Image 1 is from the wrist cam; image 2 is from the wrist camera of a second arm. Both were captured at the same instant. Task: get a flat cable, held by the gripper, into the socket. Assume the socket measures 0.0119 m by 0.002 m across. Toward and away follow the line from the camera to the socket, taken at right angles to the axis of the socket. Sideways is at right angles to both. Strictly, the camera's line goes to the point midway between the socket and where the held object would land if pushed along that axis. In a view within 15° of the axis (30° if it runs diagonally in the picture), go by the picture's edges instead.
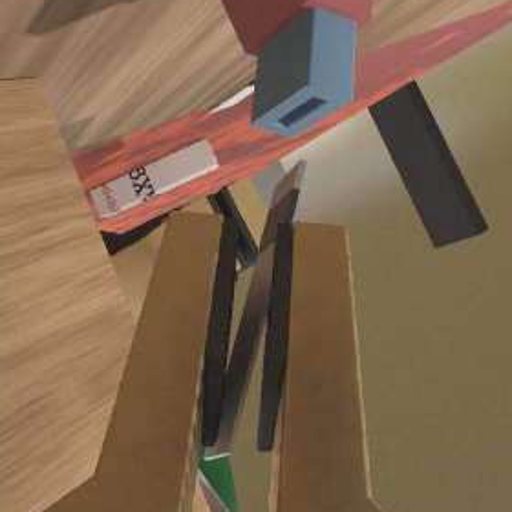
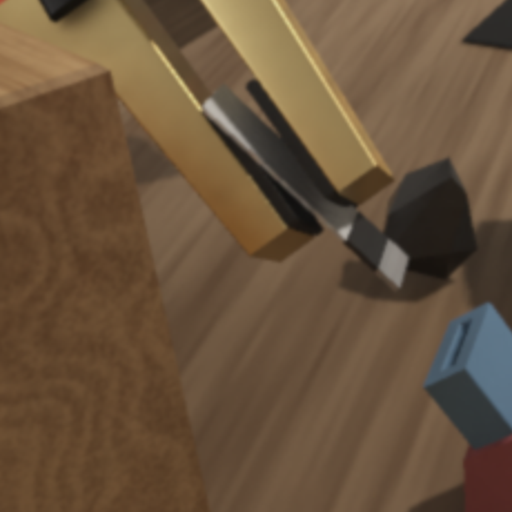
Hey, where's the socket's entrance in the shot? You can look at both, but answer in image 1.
(299,113)
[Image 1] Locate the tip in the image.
(290,174)
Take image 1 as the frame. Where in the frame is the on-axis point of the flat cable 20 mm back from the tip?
(251,323)
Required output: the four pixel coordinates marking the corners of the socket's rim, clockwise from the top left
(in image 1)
(274,124), (314,97), (326,101), (285,127)
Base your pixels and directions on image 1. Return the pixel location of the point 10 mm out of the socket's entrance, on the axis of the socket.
(293,178)
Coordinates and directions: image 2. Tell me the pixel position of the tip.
(402,274)
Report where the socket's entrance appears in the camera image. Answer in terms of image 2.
(457,343)
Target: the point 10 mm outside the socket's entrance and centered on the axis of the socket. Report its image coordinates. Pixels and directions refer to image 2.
(416,291)
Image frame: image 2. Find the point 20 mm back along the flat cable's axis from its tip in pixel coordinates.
(297,175)
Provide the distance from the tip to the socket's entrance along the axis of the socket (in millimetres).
11.5
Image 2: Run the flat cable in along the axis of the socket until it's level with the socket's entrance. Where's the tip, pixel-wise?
(448,333)
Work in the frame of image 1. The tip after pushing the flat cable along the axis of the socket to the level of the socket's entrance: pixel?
(297,96)
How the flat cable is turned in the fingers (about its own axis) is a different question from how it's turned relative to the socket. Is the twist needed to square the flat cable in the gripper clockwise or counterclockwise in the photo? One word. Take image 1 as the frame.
counterclockwise
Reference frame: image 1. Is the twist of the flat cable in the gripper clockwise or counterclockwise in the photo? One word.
clockwise
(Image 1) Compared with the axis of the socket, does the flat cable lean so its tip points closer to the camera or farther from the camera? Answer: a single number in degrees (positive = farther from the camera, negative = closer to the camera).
4
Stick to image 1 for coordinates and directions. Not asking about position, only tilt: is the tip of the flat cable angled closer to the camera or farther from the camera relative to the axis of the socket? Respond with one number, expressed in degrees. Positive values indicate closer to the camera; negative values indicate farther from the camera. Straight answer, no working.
-4
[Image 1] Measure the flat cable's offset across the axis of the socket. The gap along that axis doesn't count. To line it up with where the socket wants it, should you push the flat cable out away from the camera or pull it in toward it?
Push out
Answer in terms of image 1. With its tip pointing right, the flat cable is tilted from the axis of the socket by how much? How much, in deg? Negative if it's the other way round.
9
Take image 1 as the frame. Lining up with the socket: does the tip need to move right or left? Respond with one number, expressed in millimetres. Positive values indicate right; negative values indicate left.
0.5
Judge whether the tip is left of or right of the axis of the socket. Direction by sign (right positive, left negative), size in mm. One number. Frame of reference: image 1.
-0.5
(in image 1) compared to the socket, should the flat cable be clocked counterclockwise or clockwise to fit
clockwise
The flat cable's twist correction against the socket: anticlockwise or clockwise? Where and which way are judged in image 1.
The twist correction is clockwise.
